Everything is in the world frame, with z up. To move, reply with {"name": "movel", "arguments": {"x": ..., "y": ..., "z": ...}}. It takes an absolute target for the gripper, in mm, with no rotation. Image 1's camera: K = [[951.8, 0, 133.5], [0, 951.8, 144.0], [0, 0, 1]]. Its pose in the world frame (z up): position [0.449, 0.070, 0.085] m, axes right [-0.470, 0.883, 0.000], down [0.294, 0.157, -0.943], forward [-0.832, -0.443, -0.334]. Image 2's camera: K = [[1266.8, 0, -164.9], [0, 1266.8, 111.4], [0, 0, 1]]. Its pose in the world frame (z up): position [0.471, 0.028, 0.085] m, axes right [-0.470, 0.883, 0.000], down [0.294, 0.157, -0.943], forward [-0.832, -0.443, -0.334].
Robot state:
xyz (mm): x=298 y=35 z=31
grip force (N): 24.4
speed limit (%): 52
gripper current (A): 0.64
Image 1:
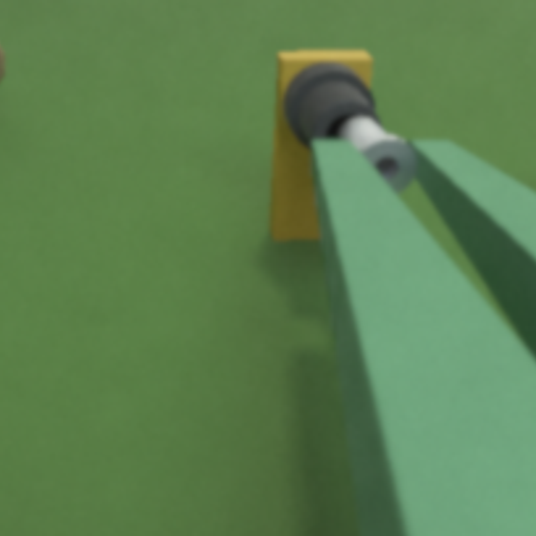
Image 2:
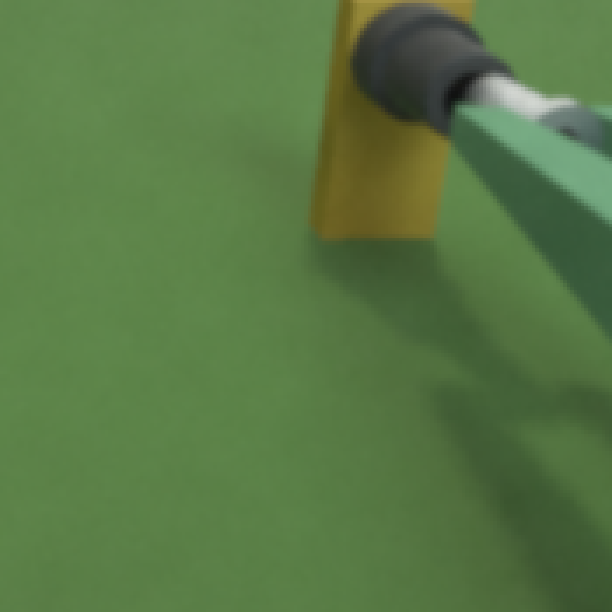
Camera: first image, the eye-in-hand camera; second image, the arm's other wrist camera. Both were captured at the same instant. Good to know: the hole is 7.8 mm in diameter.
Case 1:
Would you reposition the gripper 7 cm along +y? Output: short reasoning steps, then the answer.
Now at x=298 y=35 z=31
Move by x=0 y=70 z=0
x: 298 + 0 = 298
y: 35 + 70 = 105
z: 31 + 0 = 31
=> {"name": "movel", "arguments": {"x": 298, "y": 105, "z": 31}}

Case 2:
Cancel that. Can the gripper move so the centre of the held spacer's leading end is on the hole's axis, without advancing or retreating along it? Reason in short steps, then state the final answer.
Now at x=298 y=35 z=31
Move by x=1 y=-2 z=0
x: 298 + 1 = 299
y: 35 - 2 = 33
z: 31 + 0 = 31
=> {"name": "movel", "arguments": {"x": 299, "y": 33, "z": 31}}
